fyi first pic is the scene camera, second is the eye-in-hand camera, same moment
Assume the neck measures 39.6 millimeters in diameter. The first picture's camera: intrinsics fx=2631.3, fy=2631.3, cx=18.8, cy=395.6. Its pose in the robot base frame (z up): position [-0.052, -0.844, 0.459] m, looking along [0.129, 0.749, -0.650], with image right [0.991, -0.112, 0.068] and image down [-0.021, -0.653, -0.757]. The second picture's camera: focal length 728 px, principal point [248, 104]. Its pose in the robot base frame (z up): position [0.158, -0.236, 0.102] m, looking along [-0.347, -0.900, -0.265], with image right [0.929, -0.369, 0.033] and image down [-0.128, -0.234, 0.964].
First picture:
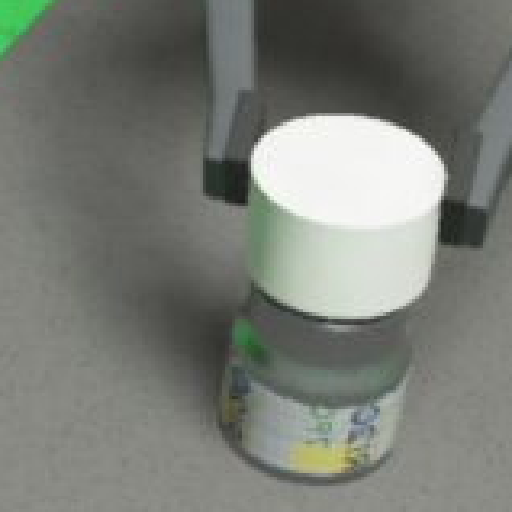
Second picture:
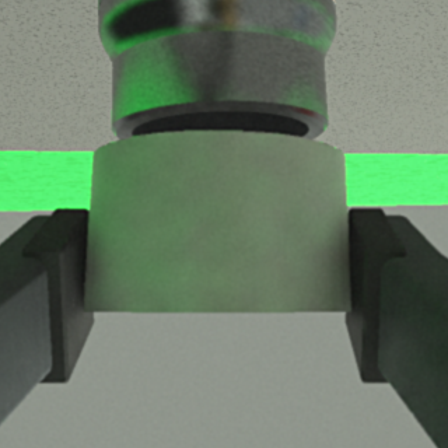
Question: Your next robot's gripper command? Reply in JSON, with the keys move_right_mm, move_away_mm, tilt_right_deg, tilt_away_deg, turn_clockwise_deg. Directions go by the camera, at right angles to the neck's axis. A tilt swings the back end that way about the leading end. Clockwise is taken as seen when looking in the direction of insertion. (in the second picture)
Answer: {"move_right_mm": 0.3, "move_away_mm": 0.0, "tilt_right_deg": 2, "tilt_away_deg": 0, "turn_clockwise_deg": 0}
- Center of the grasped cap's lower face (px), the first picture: [335, 260]
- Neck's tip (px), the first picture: [334, 276]
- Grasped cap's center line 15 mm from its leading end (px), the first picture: [343, 210]
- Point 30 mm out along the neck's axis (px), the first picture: [352, 175]
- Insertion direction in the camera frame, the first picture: [-0.07, 0.76, 0.65]
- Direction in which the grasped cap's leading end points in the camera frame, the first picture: [-0.04, 0.76, 0.64]
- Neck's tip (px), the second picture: [220, 133]
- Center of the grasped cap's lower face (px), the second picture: [219, 159]
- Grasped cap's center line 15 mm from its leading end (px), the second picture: [219, 242]
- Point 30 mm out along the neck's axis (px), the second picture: [224, 303]
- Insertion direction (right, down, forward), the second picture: [-0.03, -0.96, 0.26]
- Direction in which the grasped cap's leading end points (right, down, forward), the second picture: [0.00, -0.96, 0.27]
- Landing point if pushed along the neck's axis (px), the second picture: [219, 133]
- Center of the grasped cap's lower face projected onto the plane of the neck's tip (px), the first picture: [333, 275]
